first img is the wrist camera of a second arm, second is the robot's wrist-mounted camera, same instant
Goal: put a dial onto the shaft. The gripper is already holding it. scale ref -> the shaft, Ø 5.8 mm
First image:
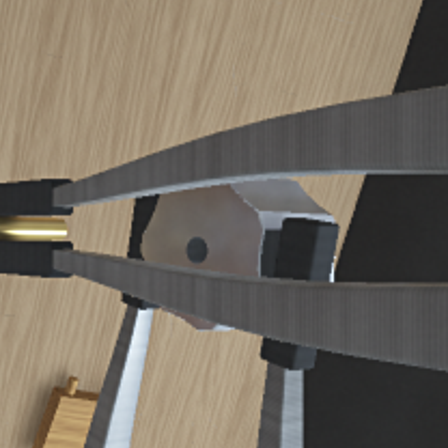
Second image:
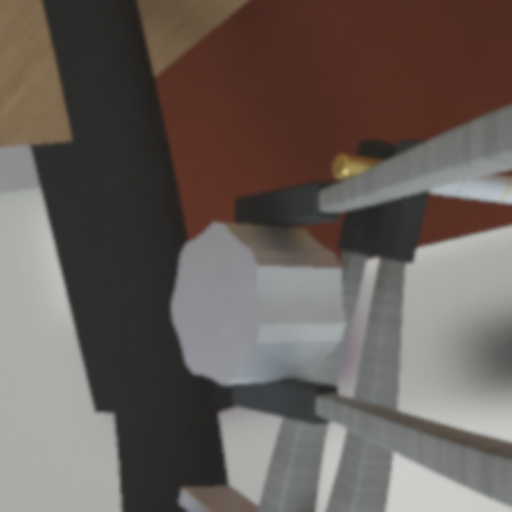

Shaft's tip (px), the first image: (62, 229)
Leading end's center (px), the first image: (196, 250)
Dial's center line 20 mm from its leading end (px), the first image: (258, 251)
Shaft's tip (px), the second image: (338, 166)
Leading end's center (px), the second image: (294, 303)
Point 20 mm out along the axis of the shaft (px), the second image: (273, 157)
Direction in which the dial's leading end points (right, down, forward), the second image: [0.86, 0.00, 0.52]
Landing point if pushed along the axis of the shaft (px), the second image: (332, 304)
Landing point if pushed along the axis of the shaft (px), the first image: (155, 250)
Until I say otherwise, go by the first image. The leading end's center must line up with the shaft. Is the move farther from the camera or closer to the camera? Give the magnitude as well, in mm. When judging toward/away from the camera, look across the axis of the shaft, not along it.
Farther, 33.5 mm
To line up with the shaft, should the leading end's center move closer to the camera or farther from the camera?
Farther
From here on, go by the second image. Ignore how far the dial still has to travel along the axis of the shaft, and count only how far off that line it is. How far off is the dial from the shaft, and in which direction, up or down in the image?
33.8 mm down
